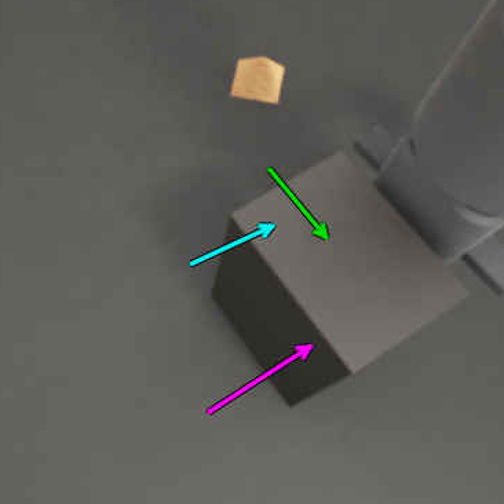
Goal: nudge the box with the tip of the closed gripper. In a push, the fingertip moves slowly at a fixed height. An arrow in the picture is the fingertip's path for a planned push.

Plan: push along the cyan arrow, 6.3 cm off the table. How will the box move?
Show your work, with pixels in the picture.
The push goes from (191, 263) to (272, 226).
In the picture, it goes mostly right.
The center of mass is at (312, 295). Projected to the push's height, it's at (322, 282).
The push's line passes above the center of mass.
Pushing right, above the center of mass, turns it clockwise.
Answer: It slides, and turns clockwise by about 30° (seen from above).
